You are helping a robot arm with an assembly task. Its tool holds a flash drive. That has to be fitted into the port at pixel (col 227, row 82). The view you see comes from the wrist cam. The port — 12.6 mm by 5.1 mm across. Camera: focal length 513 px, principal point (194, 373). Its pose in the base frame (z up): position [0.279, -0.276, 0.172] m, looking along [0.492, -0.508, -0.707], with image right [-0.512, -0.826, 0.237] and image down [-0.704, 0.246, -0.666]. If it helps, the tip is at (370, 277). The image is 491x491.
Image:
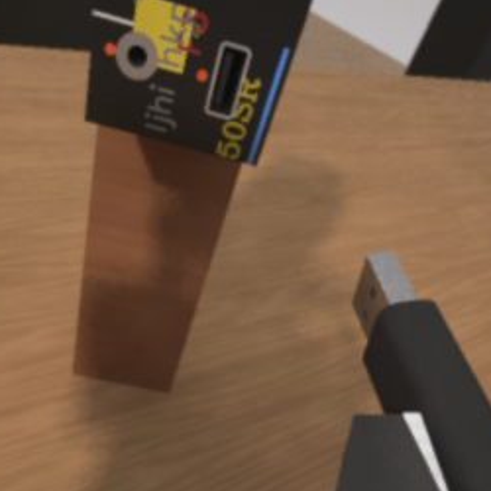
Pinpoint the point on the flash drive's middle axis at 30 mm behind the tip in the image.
(442, 430)
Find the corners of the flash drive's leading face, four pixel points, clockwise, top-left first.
(366, 253), (393, 249), (375, 300), (350, 303)
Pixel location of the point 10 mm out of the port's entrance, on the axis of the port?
(227, 99)
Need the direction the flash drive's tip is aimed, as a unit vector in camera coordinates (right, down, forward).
[-0.14, -0.81, 0.57]
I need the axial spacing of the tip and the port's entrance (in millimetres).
42.1 mm
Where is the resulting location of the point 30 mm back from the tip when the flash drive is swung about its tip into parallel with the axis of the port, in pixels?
(414, 412)
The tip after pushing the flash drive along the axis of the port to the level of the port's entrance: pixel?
(335, 169)
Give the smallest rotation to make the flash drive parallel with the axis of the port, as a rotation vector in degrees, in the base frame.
[4, 5, -12]
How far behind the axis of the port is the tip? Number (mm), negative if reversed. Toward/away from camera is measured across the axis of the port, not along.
24.8
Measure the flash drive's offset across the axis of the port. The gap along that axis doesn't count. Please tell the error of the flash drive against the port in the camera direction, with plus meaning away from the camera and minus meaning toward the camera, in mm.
+24.8 mm
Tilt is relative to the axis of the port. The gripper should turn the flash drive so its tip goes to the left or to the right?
So the tip goes to the right.
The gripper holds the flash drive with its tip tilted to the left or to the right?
The tip is tilted to the left.
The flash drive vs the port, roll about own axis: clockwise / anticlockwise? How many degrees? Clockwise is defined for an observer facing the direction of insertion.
anticlockwise, 17 deg
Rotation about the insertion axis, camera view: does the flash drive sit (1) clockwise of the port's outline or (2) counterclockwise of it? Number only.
2
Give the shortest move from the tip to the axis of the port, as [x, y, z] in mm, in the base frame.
[16.5, 23.9, 11.1]
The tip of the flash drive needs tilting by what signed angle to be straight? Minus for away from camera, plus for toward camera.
-12°
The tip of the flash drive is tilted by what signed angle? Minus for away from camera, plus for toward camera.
+12°
